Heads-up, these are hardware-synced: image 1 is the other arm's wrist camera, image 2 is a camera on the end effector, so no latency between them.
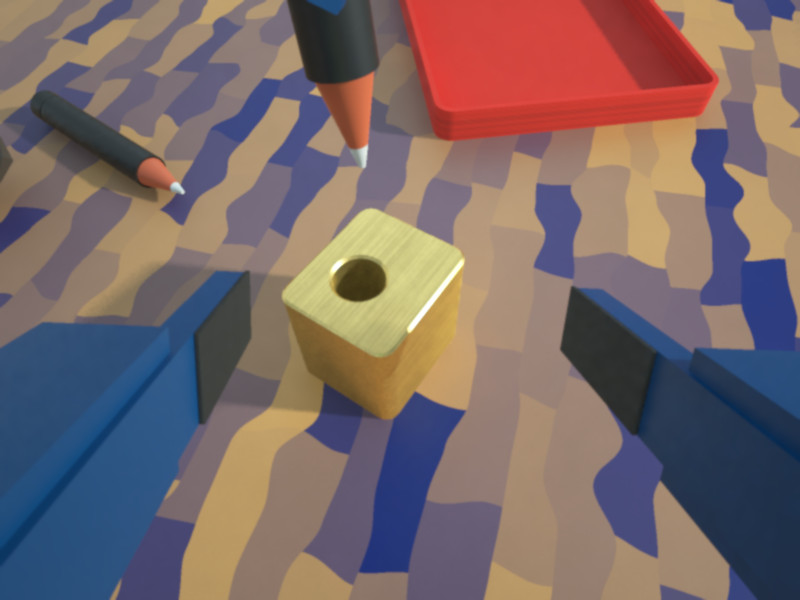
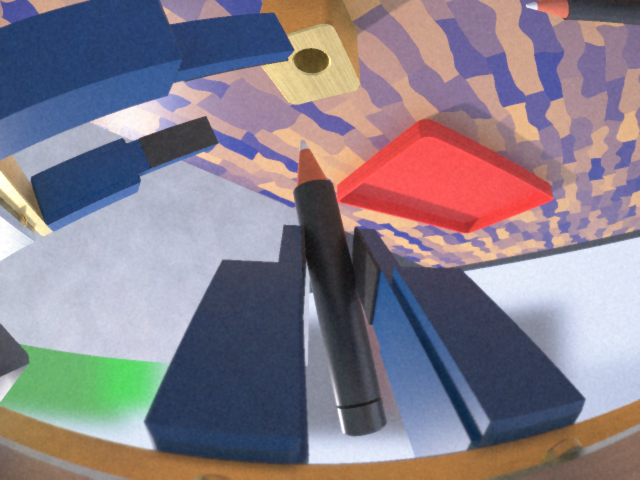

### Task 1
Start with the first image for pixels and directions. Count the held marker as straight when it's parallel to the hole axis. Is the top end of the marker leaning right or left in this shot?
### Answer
Left.
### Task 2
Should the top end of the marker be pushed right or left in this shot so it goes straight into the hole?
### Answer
Right.
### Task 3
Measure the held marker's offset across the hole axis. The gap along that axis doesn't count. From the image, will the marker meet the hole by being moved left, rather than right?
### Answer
Yes
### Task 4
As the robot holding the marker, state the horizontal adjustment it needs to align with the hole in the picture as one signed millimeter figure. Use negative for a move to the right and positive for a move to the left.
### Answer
+4 mm
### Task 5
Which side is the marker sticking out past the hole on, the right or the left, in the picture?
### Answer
right
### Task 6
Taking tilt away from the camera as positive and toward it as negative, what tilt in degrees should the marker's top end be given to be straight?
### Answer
-12°
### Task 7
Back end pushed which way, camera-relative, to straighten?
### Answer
Toward the camera.
